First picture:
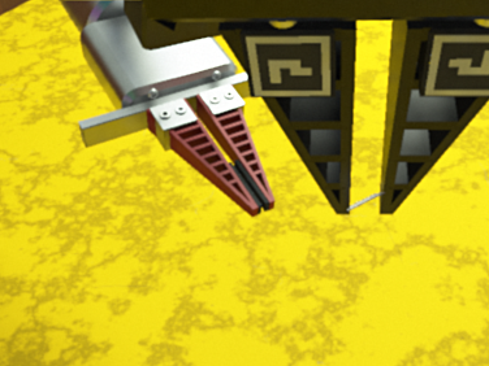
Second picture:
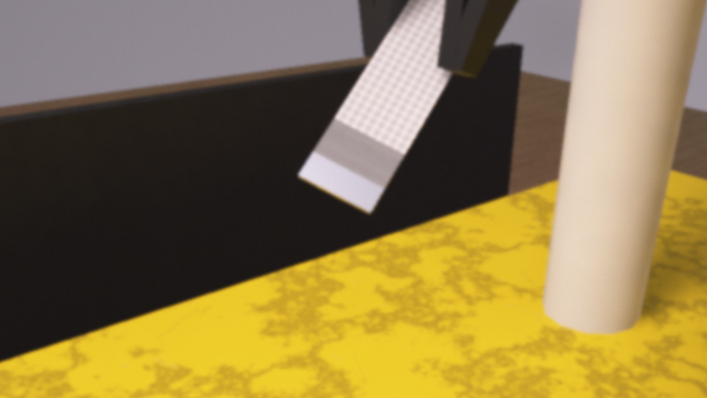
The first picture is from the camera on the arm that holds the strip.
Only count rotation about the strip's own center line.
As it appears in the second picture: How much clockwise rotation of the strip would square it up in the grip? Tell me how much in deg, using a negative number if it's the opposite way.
-26.9
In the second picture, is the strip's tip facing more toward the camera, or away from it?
Toward
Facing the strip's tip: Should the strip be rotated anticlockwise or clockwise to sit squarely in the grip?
Anticlockwise
